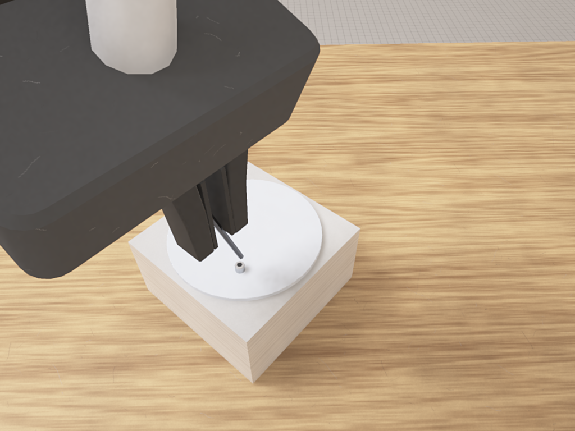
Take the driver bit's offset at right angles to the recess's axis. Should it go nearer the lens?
No

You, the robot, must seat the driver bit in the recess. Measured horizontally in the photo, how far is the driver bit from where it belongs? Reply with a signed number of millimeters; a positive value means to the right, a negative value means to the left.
+1.5 mm

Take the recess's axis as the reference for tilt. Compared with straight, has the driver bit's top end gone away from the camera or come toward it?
Toward

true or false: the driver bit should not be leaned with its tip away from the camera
true

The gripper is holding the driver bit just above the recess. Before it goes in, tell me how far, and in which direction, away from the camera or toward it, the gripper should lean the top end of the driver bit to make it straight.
13 degrees, away from the camera

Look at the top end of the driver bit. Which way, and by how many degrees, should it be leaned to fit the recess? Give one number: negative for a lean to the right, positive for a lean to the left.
-13°

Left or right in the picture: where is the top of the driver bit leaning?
Left

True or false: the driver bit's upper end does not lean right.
true
